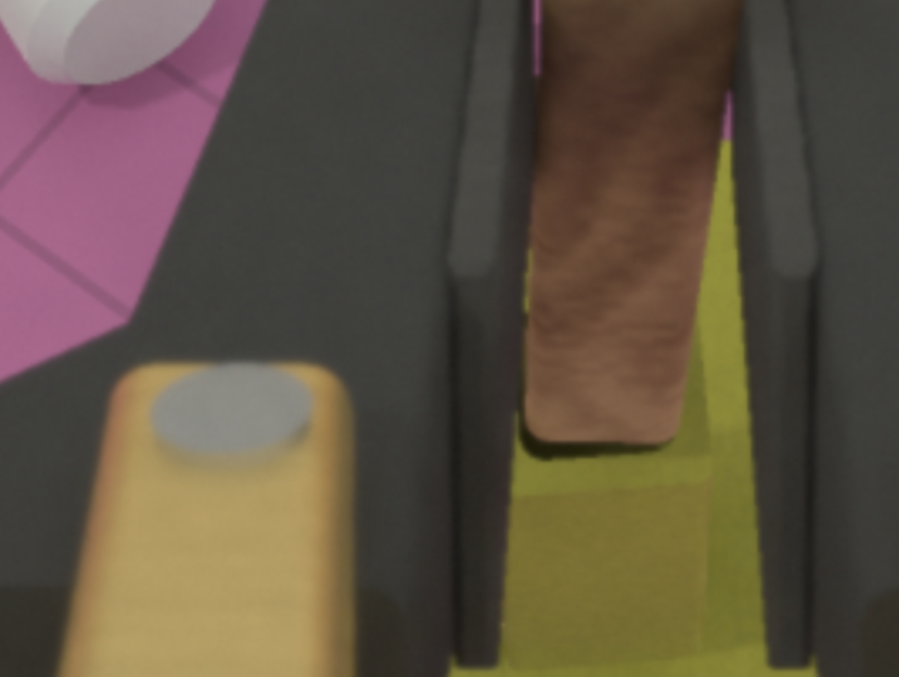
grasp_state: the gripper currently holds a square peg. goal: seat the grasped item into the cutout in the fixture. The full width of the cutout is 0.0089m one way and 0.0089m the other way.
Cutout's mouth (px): x=594, y=379
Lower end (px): x=603, y=366
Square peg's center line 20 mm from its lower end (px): x=616, y=217
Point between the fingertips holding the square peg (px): x=633, y=6
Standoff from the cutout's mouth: 3.0 mm
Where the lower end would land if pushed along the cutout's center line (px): x=603, y=388
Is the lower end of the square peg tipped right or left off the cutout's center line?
Left
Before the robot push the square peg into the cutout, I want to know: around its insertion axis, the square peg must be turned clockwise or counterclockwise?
Counterclockwise
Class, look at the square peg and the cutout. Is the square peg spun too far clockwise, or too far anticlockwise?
clockwise
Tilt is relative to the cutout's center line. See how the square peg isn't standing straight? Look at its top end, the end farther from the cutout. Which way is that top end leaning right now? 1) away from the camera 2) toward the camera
2
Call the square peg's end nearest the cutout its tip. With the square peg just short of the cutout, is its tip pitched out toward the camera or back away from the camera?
Back away from the camera
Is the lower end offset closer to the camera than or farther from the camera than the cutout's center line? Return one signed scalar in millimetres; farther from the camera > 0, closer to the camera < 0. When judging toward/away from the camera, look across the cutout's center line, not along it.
-0.5
